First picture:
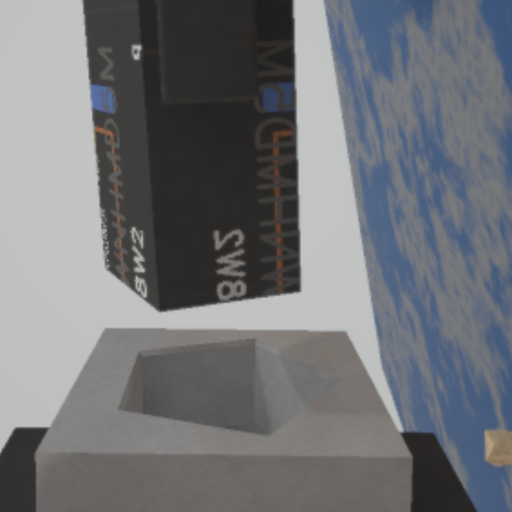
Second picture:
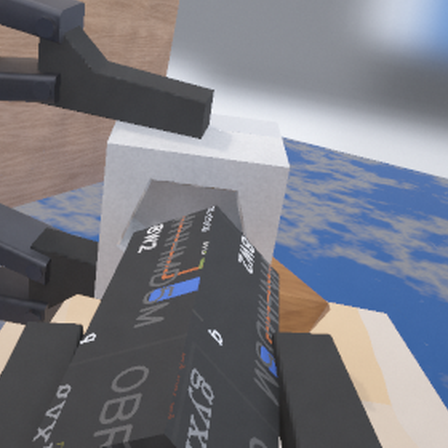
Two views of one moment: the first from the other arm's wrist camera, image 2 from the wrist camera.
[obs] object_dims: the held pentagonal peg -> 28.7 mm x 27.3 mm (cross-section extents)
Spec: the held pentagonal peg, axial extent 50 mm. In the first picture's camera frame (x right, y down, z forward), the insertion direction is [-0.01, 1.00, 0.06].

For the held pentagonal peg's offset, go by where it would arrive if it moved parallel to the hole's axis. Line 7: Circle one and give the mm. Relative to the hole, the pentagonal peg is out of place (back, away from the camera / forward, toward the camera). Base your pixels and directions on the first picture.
Back, away from the camera, 3.1 mm
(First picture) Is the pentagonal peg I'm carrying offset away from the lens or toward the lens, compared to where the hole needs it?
It's offset away from the lens.
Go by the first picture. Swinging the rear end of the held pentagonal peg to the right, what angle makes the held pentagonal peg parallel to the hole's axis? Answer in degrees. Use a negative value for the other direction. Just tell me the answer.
3.3
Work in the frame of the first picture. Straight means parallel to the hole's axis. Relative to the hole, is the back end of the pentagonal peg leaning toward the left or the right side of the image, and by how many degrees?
Toward the left side, 3.3 degrees
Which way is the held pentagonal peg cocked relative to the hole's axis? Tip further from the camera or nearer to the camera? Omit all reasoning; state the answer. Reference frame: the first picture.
further
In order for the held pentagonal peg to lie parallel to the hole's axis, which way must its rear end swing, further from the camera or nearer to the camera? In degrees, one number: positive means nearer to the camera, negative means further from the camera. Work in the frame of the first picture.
-7.0
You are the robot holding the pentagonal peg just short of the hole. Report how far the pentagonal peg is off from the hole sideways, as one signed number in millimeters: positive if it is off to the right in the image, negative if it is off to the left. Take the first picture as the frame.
-2.1 mm
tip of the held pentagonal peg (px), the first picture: (211, 267)
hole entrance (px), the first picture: (224, 378)
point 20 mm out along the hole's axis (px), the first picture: (226, 233)
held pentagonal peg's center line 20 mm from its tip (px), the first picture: (203, 125)
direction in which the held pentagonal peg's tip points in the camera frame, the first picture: [0.05, 0.98, 0.18]
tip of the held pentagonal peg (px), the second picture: (200, 273)
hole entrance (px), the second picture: (186, 236)
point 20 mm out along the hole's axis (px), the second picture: (181, 299)
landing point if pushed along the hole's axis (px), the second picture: (201, 230)
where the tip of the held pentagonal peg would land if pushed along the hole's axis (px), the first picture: (210, 368)
